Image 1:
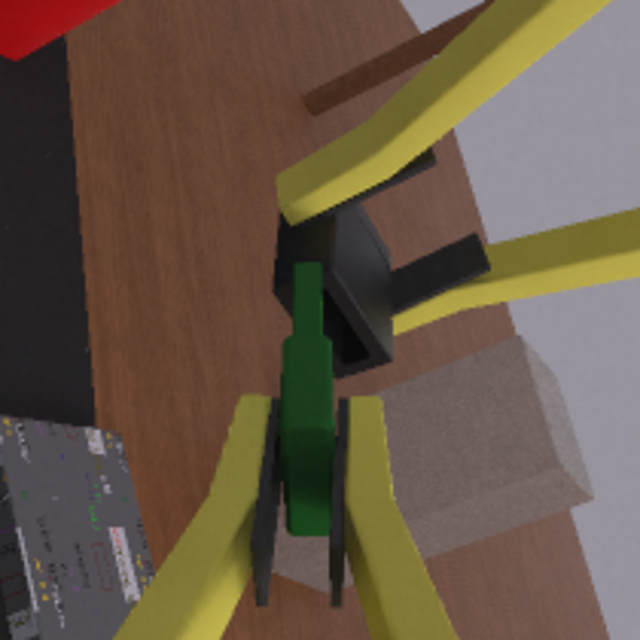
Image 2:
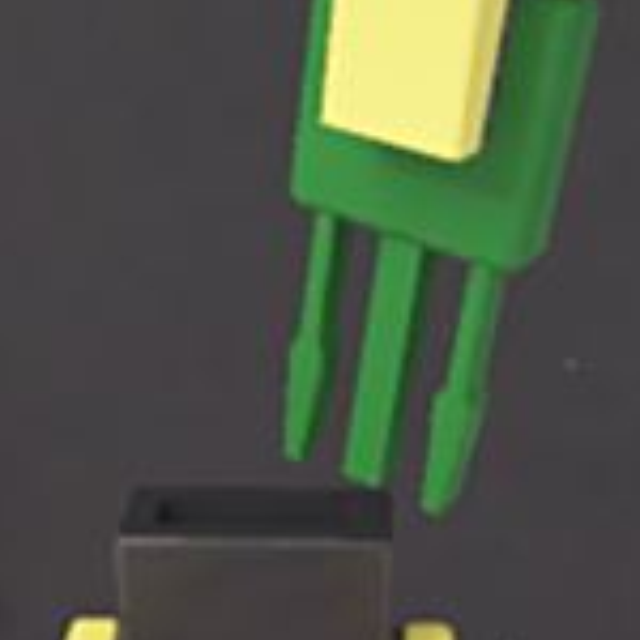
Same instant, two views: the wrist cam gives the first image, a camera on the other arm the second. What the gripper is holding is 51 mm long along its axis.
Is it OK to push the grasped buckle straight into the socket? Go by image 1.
No. Tilt the grasped buckle's tail end 2.1° left and 10.3° away from the camera, pivoting on its tip. Turn it 25.3° counterclockwise, as seen from its tail end. Move the grasped buckle 5.2 mm right and 10.9 mm away from the camera. Then guide it straight in.
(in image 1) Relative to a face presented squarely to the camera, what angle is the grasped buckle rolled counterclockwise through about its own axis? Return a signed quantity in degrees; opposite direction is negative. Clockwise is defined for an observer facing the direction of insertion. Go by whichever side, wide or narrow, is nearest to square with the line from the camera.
1.9
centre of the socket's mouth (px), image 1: (334, 328)
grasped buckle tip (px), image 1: (309, 304)
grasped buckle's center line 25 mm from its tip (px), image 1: (309, 382)
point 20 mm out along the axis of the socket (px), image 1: (331, 401)
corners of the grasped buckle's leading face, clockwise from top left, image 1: (293, 263), (321, 262), (324, 343), (297, 343)
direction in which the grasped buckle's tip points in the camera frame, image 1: [-0.05, -0.59, 0.81]
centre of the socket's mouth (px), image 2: (257, 512)
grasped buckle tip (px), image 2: (370, 473)
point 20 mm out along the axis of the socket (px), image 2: (253, 332)
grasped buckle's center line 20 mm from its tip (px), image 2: (401, 299)
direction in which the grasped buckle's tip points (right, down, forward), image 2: [-0.15, 0.80, 0.58]
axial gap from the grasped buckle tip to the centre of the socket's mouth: 5.0 mm
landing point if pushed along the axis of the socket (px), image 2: (370, 516)
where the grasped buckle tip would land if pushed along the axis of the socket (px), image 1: (310, 286)
